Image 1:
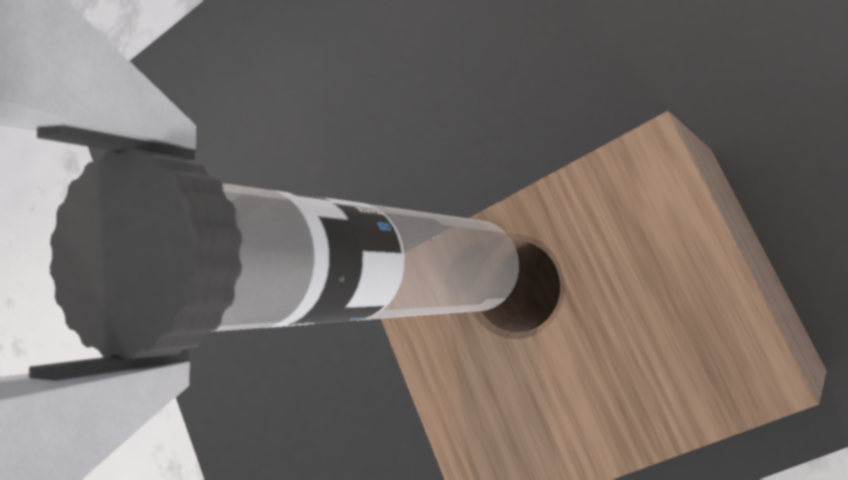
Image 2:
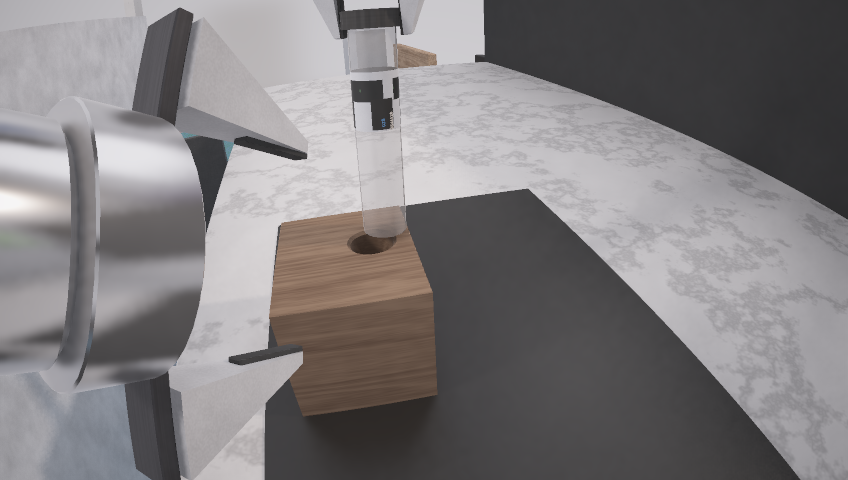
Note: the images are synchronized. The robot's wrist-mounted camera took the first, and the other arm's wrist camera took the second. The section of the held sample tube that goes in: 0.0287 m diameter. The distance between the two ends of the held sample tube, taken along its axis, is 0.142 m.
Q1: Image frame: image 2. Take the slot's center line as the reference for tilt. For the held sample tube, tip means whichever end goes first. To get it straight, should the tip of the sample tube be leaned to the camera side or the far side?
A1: Lean it 2° to the far side.
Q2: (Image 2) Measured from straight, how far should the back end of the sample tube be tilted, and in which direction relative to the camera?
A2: 2°, toward the camera
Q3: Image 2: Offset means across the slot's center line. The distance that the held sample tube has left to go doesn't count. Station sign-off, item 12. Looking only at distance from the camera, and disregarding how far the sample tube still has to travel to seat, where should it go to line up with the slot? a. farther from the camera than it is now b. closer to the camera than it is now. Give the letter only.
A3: b
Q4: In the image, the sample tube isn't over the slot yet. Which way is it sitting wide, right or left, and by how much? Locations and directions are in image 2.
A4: Right, 9.9 mm
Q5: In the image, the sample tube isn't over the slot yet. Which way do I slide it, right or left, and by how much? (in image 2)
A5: Left, 9.9 mm
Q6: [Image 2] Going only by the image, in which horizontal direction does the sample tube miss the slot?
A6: Rightward
